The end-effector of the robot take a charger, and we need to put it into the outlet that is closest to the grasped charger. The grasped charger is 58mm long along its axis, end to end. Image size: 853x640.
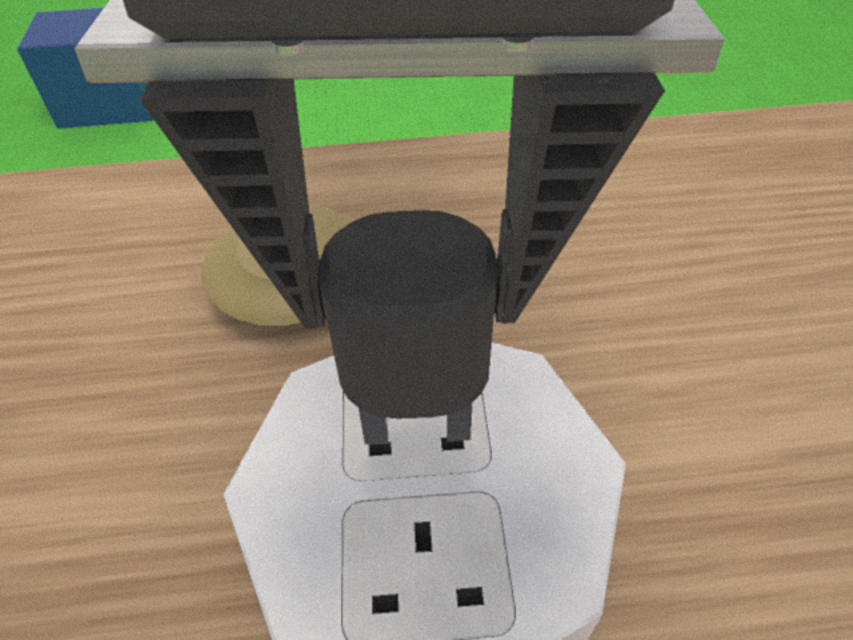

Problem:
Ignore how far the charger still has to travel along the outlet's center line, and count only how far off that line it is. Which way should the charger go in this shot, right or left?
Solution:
It should go left.
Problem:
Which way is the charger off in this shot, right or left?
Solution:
It's off to the right.
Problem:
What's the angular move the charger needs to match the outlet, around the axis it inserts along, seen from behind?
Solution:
2 degrees counterclockwise
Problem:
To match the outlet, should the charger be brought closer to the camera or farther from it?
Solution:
Farther
